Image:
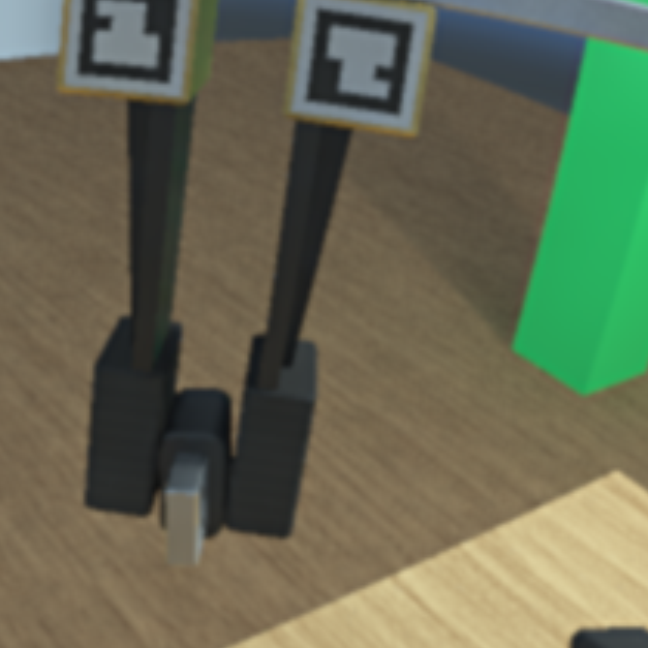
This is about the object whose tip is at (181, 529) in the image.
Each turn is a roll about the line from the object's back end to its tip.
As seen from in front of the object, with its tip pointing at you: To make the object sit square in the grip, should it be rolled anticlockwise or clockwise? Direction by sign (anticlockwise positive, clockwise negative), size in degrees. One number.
-6
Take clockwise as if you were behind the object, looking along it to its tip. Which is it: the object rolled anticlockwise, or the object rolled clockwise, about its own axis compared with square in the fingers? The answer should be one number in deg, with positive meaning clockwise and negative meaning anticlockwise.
+6
